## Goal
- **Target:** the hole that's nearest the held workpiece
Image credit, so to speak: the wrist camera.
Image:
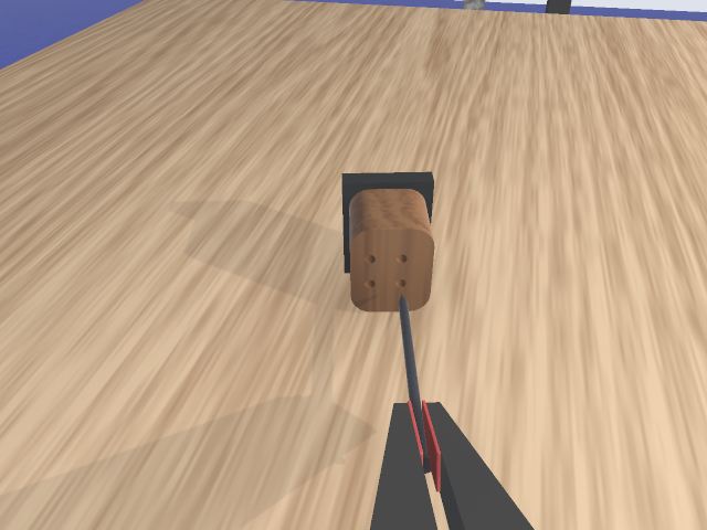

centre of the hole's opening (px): (400, 283)
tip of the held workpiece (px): (401, 294)
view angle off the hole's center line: 39.7 degrees
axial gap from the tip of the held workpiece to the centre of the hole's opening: 5 mm
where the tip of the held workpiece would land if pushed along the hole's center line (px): (400, 285)
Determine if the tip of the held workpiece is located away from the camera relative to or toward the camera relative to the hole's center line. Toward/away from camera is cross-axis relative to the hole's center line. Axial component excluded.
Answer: away
